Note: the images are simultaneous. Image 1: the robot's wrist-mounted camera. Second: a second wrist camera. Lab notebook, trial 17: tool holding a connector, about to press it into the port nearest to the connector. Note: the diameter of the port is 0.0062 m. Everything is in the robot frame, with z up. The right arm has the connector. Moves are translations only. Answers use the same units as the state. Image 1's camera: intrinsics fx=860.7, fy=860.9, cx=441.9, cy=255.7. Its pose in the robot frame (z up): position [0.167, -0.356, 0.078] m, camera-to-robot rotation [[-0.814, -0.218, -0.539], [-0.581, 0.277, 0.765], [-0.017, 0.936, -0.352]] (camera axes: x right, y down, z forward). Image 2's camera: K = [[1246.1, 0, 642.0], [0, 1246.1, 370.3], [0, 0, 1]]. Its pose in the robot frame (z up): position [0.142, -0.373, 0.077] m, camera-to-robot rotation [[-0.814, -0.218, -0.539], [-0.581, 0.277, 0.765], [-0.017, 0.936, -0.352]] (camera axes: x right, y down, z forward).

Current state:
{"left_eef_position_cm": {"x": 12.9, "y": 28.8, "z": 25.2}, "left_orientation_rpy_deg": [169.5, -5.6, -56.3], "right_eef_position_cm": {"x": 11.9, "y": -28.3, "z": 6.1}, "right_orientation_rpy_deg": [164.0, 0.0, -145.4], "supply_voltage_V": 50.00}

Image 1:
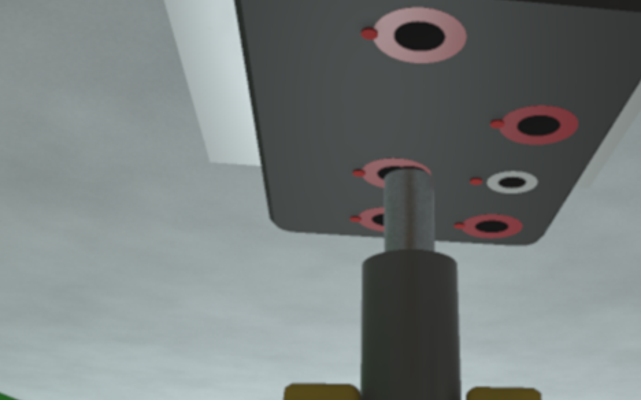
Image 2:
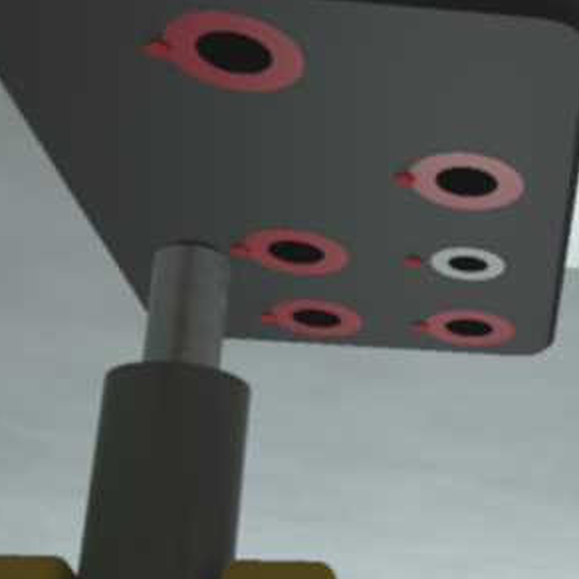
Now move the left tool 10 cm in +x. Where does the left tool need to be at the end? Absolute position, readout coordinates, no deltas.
{"x": 22.9, "y": 28.8, "z": 25.2}
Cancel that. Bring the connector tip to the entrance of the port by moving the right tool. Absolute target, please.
{"x": 11.9, "y": -28.4, "z": 4.3}
